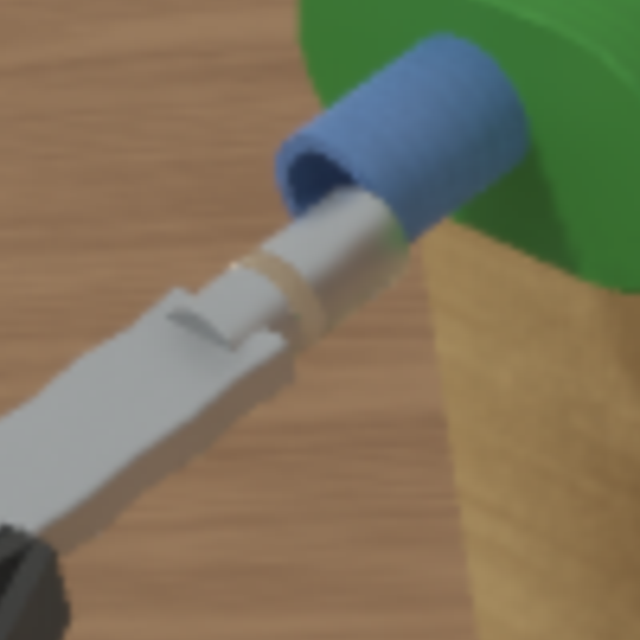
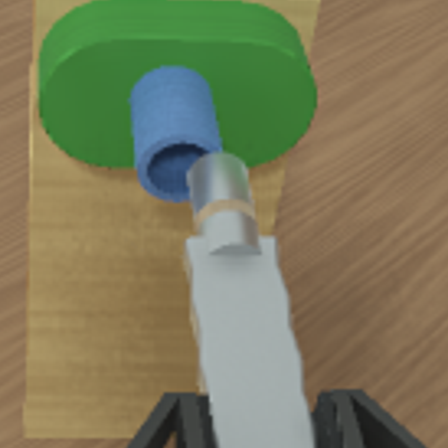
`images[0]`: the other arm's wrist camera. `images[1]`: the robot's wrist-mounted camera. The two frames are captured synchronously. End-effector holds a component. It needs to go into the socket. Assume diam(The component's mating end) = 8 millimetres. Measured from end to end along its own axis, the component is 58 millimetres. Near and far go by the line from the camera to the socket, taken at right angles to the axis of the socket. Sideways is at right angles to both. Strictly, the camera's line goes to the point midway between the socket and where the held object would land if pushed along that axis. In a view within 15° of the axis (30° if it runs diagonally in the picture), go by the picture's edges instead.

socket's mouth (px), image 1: x=332, y=204
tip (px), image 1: x=371, y=231
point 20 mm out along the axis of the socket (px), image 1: x=140, y=346
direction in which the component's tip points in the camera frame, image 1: [0.64, -0.49, 0.59]
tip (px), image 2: x=217, y=174
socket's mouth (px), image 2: x=181, y=169
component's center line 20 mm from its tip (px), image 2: x=235, y=281
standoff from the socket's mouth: 0.9 mm
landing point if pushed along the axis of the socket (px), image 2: x=216, y=169
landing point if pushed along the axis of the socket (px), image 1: x=379, y=225

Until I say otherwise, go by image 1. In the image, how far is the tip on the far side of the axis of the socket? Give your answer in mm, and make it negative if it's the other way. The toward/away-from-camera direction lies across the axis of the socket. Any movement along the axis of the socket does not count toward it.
-3.4

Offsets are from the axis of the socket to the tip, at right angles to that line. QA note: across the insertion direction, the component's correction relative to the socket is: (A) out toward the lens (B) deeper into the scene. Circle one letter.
B

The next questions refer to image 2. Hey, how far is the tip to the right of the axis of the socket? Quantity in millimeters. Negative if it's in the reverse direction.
+4.7
